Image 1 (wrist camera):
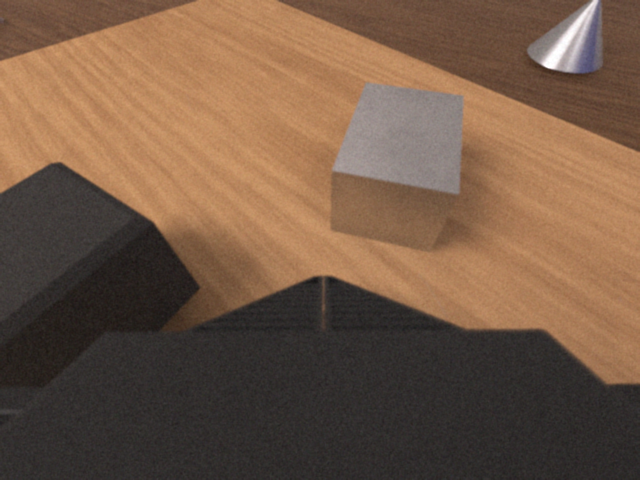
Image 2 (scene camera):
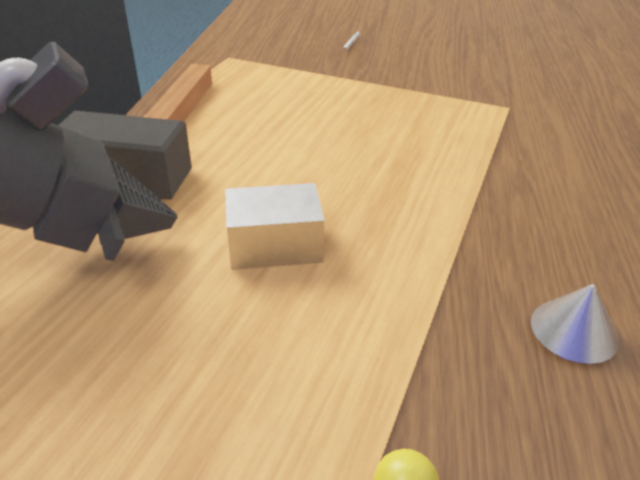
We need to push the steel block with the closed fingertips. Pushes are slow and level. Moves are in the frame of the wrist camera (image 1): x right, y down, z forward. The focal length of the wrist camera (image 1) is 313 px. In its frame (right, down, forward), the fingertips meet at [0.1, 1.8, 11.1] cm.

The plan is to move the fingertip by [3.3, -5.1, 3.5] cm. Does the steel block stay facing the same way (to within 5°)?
Yes
